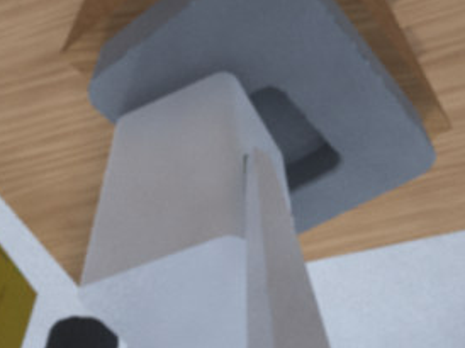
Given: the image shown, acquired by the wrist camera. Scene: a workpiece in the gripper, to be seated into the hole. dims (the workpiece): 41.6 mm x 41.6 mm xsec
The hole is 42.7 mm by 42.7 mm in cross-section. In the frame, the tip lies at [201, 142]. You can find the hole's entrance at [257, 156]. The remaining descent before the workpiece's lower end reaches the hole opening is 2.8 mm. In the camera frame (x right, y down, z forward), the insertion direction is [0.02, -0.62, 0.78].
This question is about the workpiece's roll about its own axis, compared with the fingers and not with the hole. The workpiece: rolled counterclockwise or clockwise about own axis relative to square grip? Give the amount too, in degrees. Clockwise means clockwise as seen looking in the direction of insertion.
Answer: 32° clockwise
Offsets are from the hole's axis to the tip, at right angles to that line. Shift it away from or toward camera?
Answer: Away
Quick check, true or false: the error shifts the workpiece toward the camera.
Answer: True
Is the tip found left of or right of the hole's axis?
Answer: left
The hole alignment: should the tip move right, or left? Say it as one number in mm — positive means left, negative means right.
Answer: -18.3
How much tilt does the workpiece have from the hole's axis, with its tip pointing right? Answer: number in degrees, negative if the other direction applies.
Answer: -1
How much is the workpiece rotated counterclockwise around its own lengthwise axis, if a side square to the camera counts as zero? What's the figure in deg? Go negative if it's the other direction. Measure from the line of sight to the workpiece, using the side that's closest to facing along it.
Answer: 29
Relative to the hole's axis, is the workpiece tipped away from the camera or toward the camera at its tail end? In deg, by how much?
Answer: 2° toward
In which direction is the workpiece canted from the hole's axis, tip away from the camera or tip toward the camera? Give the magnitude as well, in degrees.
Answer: 2° away
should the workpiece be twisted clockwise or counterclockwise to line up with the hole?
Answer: counterclockwise
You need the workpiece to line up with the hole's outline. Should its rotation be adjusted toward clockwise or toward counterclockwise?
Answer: It should be adjusted toward counterclockwise.
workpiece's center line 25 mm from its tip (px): [200, 198]
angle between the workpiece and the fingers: 0°
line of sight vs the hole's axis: 43°
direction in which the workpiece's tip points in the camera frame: [0.00, -0.59, 0.81]
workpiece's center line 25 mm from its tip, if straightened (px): [198, 200]
